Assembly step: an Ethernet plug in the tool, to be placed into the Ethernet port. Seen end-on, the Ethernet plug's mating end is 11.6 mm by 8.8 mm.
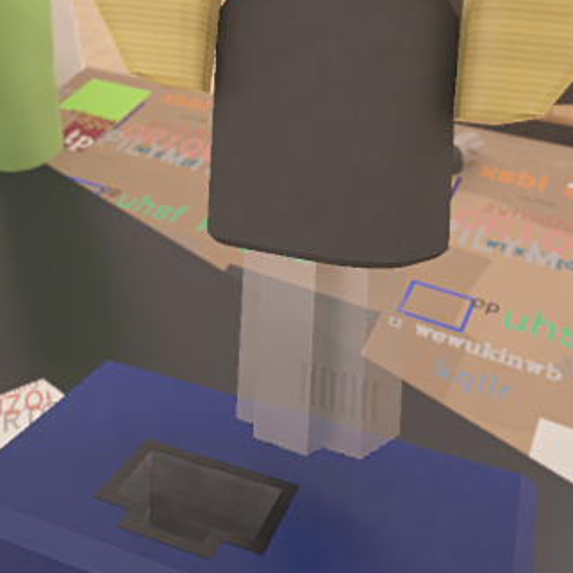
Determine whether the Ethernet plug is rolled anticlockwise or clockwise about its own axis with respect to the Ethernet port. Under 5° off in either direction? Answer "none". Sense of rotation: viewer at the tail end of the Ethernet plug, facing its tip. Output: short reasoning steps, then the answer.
Across its tip, its midline runs from (259,410) to (380,449)
Matched to the Ethernet port, that would run from (250,416) to (387,442)
So it's rolled about 16° clockwise
Answer: clockwise
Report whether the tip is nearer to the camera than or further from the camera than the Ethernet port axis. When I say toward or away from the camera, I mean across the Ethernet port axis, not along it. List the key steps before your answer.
Tip at (316,429), Ethernet port at (199,491)
Gap along the axis ≈ 5.5 mm
Pushed straight in, it lands at (310,490)
Its miss has a component of 15.5 px further from the camera
Scale that way ≈ 7.52 px/mm
Offset = 15.5 / 7.52 = 2.1 mm
Answer: further
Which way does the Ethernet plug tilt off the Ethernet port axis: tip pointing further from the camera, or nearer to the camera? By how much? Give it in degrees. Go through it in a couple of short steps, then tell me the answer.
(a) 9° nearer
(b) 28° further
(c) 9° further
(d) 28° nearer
If it were straight, the Ethernet plug would be seen about 60° from end-on
It's seen about 69° from end-on
Its tail end leans 69 - 60 = 9° further from the camera, so its tip points nearer to the camera
Answer: a
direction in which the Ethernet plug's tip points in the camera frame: [-0.05, 1.00, -0.02]
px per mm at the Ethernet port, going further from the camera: 7.7
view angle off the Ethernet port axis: 56°
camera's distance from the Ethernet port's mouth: 7.6 cm
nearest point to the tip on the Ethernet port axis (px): (204,429)
